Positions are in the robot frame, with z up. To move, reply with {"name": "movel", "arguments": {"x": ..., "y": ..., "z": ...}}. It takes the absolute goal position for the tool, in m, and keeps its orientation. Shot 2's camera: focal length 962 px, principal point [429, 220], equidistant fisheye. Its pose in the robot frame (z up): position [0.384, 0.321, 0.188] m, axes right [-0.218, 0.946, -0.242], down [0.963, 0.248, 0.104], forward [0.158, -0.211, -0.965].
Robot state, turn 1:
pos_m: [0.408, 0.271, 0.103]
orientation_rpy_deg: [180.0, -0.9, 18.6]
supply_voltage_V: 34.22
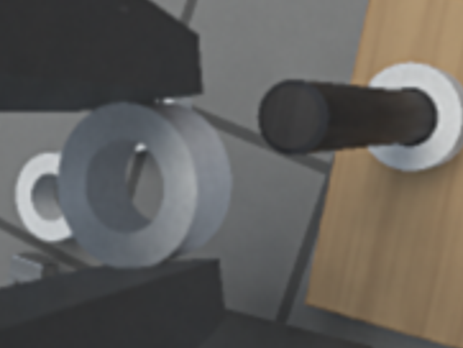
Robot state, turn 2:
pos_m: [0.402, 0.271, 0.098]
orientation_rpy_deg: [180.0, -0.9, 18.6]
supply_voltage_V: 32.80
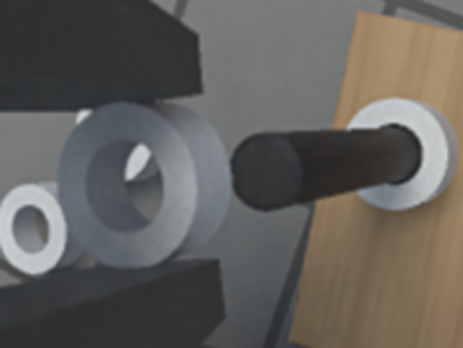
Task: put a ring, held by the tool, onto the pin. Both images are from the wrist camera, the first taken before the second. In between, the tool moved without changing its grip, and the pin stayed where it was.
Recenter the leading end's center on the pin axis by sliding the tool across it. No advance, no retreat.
{"name": "movel", "arguments": {"x": 0.399, "y": 0.282, "z": 0.098}}
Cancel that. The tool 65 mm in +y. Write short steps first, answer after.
Now at [0.402, 0.271, 0.098]
Move by [0.000, 0.065, 0.000]
x: 0.402 + 0.000 = 0.402
y: 0.271 + 0.065 = 0.336
z: 0.098 + 0.000 = 0.098
Answer: {"name": "movel", "arguments": {"x": 0.402, "y": 0.336, "z": 0.098}}
